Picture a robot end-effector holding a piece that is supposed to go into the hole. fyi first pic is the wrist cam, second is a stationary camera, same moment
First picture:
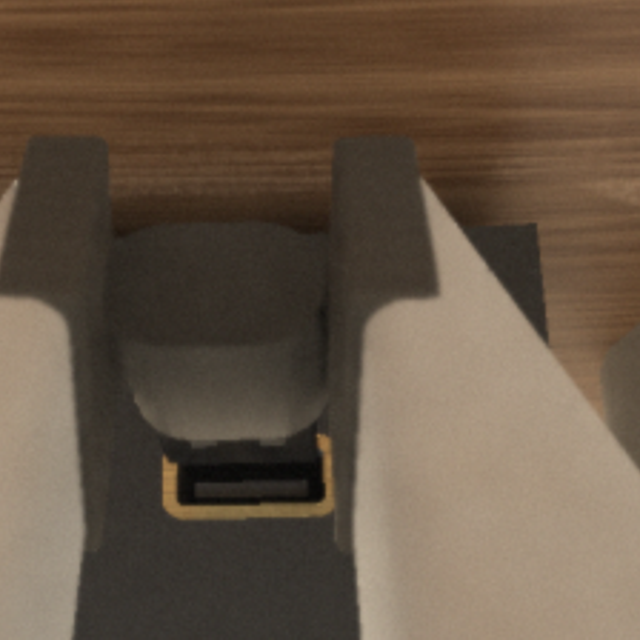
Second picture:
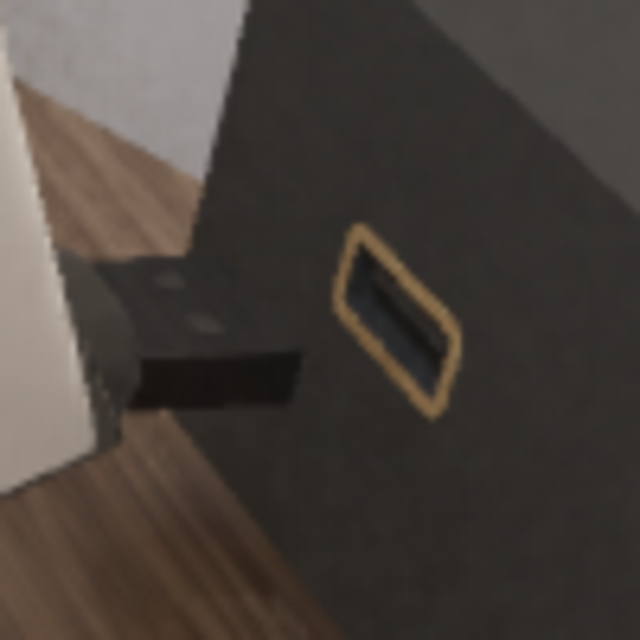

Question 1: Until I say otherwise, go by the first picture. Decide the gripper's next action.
It's lined up and straight, so guide it straight in.

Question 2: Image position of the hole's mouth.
(250, 476)

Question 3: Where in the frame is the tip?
(242, 437)

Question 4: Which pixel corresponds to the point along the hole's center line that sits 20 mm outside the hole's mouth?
(233, 398)

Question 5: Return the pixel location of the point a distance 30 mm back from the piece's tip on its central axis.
(212, 289)

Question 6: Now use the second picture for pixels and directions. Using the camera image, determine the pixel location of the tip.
(257, 328)

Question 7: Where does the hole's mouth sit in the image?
(395, 319)

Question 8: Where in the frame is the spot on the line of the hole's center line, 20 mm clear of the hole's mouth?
(123, 333)

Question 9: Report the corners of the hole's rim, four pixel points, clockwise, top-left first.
(359, 236), (453, 338), (434, 404), (341, 301)

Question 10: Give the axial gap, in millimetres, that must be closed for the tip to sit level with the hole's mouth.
10.2 mm

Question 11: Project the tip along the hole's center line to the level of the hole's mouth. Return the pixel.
(395, 321)

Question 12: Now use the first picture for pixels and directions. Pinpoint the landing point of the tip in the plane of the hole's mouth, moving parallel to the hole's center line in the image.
(250, 475)

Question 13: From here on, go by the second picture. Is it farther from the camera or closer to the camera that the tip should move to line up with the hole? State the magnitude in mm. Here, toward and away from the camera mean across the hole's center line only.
closer, 0.1 mm
